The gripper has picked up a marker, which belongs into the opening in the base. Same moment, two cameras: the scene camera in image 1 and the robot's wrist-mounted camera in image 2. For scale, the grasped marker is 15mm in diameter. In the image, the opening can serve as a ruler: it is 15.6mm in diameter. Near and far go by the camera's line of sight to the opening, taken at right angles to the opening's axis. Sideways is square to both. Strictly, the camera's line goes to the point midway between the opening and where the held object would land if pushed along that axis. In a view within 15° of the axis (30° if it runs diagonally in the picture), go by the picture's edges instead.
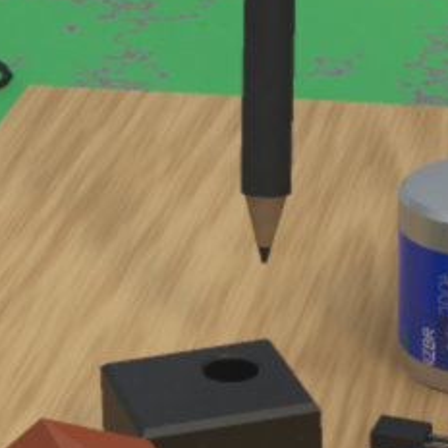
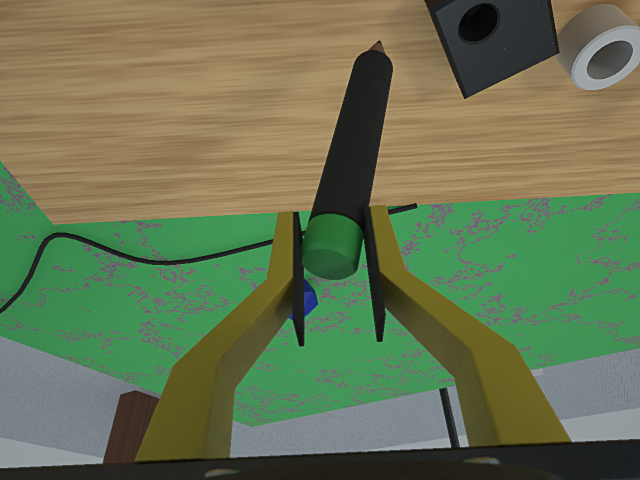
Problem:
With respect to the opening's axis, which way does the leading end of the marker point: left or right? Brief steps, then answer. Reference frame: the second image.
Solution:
Leading end at (379, 42)
50 mm back along its center line: (362, 115)
If it were straight, that would be at (397, 115)
The difference has a component of 31.2 px left
At about 3.07 px/mm, that's 31.2 / 3.07 = 10.2 mm
Its rear end leans asin(10.2 / 50) = 12° that way, so its leading end points right
Final answer: Right
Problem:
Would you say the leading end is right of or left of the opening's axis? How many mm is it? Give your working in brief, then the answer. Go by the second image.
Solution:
Leading end at (379, 42), opening at (479, 24)
Gap along the axis ≈ 12.0 mm
Pushed straight in, it lands at (375, 28)
Its miss has a component of 97.5 px left
Scale that way ≈ 2.6 px/mm
Offset = 97.5 / 2.6 = 37.5 mm
Final answer: Left, 37.5 mm
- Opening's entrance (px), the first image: (230, 367)
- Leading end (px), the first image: (264, 263)
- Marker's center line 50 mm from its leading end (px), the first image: (267, 95)
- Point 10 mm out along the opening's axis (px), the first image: (229, 335)
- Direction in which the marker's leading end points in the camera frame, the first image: [-0.01, 0.99, 0.12]
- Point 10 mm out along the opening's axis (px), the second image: (485, 35)
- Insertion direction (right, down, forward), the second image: [-0.03, -0.78, 0.63]
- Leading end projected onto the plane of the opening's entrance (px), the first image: (265, 299)
